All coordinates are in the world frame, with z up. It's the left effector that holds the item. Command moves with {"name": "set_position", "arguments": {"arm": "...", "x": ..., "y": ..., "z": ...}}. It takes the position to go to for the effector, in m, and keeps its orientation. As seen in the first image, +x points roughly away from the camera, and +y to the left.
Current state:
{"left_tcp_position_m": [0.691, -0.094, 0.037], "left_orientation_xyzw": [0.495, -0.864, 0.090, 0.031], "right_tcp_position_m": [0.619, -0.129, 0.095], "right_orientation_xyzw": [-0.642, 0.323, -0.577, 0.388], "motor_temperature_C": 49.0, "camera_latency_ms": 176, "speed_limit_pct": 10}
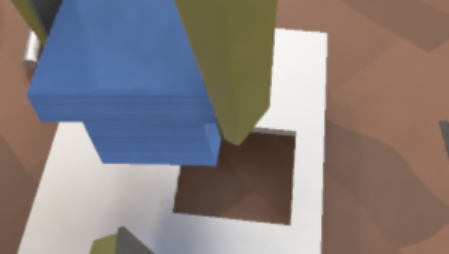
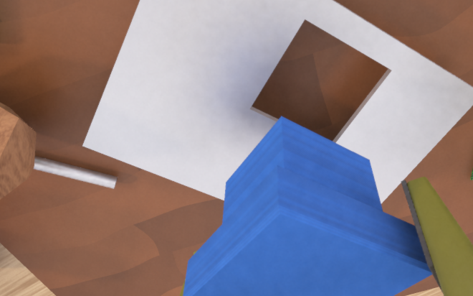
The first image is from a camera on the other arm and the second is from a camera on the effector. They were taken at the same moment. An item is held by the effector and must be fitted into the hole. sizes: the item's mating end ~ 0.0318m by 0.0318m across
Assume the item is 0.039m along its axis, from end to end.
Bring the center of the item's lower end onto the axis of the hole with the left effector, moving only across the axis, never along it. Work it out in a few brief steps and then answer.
Now at [0.691, -0.094, 0.037]
Move by [0.000, -0.019, 0.000]
x: 0.691 + 0.000 = 0.691
y: -0.094 - 0.019 = -0.113
z: 0.037 + 0.000 = 0.037
Answer: {"name": "set_position", "arguments": {"arm": "left", "x": 0.691, "y": -0.113, "z": 0.037}}
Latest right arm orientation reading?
[-0.642, 0.323, -0.577, 0.388]
